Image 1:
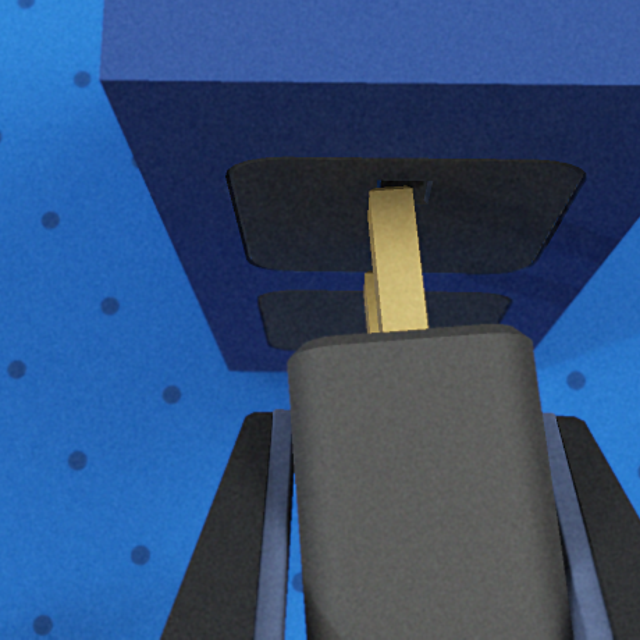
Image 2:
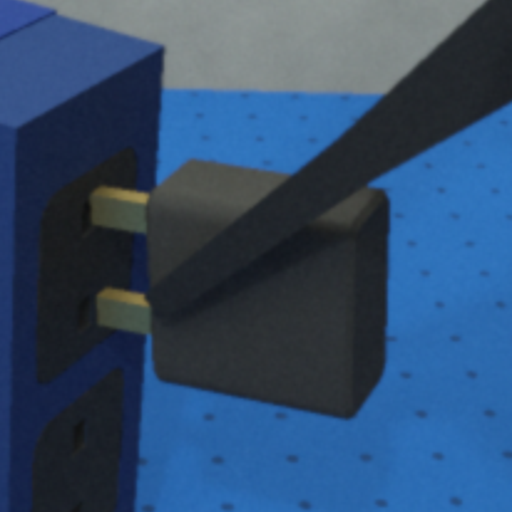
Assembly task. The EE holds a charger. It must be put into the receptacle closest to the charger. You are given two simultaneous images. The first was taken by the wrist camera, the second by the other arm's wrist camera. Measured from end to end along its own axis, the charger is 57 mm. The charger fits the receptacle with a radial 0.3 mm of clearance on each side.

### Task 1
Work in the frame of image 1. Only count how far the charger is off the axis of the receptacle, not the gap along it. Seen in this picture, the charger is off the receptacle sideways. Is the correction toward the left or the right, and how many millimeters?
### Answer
Toward the right, 1 mm
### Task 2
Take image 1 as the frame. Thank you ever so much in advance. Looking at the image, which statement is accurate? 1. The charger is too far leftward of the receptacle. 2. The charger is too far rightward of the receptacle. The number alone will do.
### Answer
1
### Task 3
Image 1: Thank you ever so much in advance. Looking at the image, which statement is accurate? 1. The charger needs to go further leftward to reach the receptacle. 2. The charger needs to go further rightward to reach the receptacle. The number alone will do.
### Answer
2
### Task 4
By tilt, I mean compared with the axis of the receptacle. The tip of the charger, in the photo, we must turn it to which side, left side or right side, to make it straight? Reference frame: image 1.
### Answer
right
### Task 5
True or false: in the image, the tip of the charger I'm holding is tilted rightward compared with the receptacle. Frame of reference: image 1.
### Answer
False
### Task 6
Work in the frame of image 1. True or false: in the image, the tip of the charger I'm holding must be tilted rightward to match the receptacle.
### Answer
True
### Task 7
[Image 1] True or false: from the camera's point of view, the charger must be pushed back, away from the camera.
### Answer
True
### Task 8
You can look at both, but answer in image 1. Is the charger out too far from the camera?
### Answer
No
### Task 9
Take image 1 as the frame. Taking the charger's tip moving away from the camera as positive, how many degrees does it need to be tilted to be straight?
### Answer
-6°
